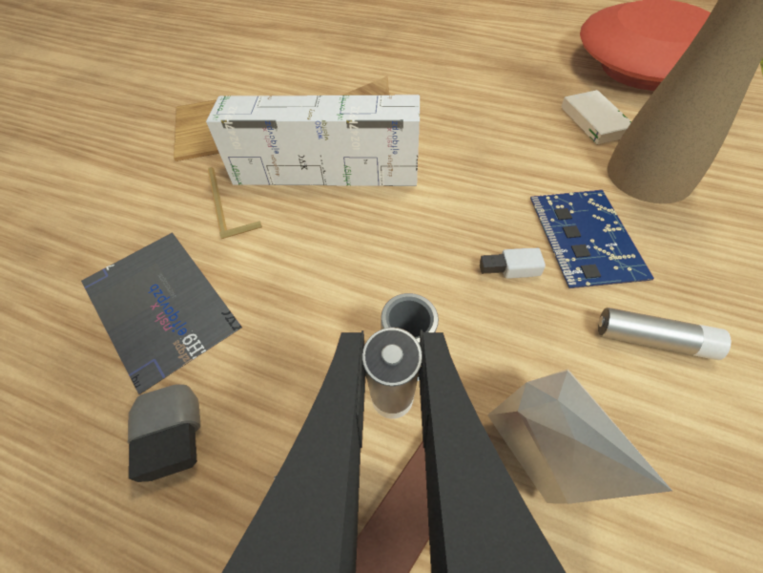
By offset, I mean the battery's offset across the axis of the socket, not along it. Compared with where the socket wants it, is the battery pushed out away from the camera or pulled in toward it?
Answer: Pulled in

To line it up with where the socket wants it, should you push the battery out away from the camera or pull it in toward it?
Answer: Push out

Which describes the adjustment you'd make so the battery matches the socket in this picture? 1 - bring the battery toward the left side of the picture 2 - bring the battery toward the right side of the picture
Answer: 2

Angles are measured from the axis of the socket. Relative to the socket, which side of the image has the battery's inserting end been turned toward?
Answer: Right

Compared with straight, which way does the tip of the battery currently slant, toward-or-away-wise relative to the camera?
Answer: Away from the camera
